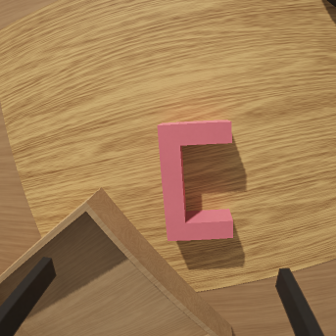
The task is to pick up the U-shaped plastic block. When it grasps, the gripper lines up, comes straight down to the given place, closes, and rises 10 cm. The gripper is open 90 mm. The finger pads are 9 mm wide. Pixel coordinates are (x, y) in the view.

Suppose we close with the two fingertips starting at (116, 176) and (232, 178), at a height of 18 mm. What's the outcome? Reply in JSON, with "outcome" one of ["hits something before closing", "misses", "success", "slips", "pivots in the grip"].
{"outcome": "success"}
